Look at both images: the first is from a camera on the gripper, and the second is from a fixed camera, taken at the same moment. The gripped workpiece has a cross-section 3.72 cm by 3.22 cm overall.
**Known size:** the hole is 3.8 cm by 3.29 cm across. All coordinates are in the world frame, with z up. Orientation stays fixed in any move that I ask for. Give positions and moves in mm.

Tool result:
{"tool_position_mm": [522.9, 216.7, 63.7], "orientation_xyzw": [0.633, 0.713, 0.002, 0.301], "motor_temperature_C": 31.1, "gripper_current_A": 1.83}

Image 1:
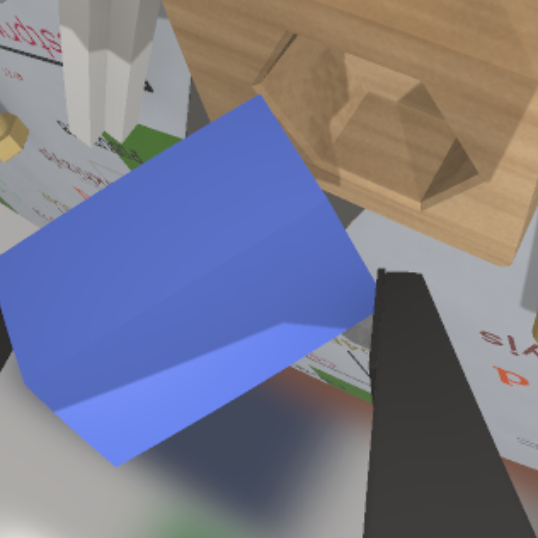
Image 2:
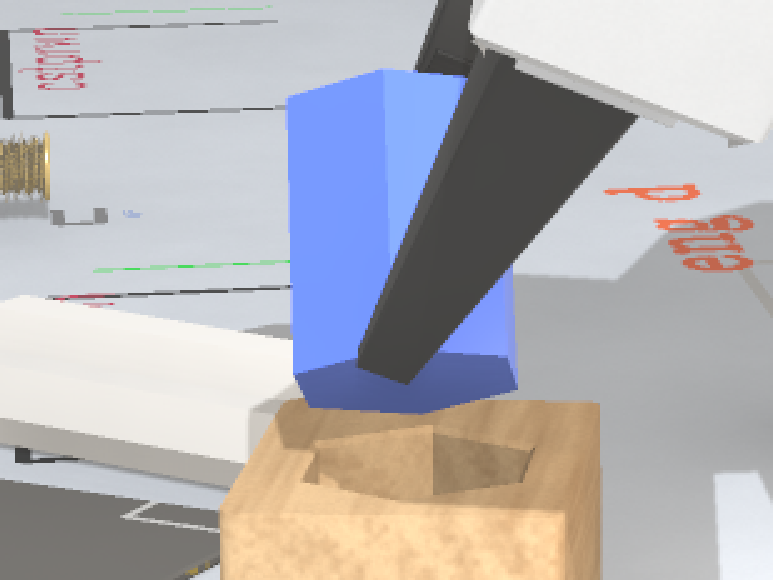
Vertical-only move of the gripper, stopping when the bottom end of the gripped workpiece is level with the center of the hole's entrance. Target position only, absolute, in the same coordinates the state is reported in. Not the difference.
[522.9, 216.7, 51.3]
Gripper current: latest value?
1.83 A
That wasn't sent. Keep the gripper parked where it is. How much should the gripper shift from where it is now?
[0.0, 0.0, 0.0]
